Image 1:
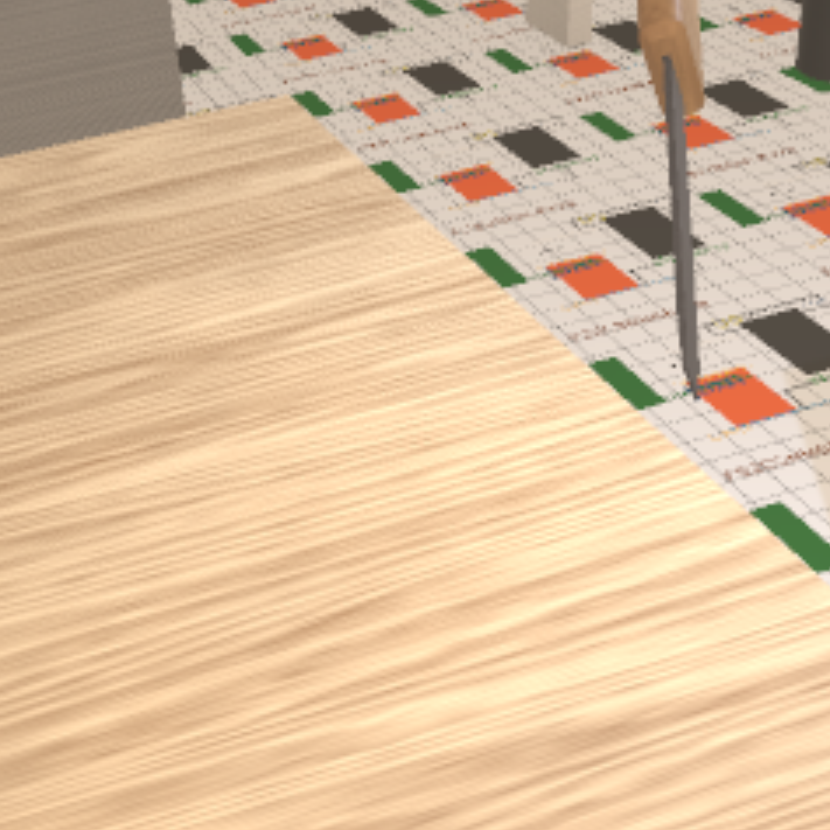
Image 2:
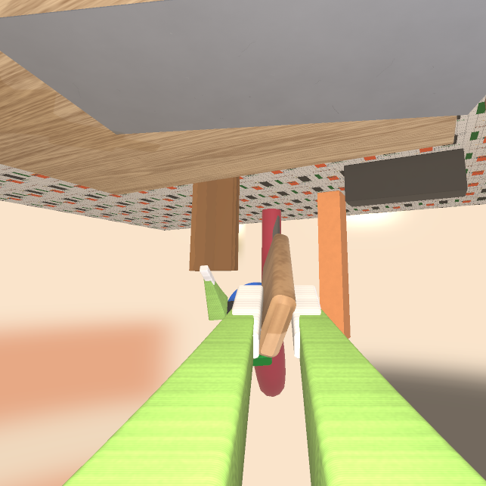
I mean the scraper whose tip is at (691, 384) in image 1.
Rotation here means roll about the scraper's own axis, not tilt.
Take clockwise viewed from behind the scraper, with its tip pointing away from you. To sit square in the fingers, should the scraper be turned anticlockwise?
Yes
